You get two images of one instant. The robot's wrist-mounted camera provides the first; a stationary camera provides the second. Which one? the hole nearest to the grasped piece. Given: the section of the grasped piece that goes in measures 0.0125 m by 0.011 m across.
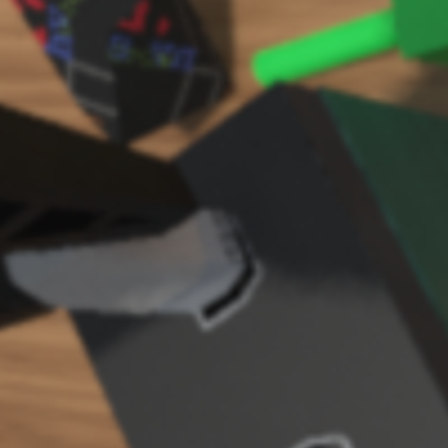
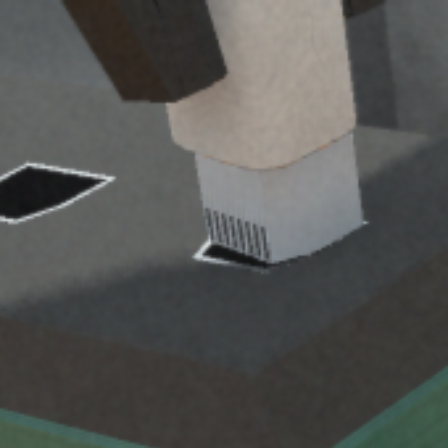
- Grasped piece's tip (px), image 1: (209, 257)
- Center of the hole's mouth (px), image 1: (216, 266)
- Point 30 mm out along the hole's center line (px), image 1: (73, 268)
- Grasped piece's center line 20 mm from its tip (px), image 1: (110, 244)
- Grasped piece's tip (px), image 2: (280, 232)
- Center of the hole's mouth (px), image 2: (272, 238)
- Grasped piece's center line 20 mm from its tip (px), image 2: (251, 42)
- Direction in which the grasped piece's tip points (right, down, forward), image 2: [0.03, 0.81, 0.59]
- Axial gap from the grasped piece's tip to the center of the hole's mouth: 0.9 mm
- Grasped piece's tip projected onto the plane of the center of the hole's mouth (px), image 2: (282, 241)
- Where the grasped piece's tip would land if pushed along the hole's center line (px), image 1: (212, 257)
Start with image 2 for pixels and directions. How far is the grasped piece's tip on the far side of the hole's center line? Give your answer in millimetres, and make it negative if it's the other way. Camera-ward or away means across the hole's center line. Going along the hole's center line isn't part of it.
-1.2
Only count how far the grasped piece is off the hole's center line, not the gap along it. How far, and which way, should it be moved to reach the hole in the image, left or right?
0.8 mm left
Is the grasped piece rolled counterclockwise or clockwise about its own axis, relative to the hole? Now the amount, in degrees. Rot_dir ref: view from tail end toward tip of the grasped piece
Clockwise, 1.8°
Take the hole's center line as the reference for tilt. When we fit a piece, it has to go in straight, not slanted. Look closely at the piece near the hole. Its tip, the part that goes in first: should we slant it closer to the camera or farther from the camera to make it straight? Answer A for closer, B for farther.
A
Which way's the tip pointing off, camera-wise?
Away from the camera.
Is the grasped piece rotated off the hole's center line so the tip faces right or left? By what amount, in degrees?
Left, 5.0°
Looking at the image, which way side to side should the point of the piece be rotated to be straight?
Right
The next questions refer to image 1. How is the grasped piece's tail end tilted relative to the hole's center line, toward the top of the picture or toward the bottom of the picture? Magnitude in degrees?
Up, 5.2°
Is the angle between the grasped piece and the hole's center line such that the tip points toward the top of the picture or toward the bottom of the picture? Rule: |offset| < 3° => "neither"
Down
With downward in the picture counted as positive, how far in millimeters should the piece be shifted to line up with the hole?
+1.3 mm
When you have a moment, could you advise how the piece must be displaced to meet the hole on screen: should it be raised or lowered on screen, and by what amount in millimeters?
Lowered, 1.3 mm
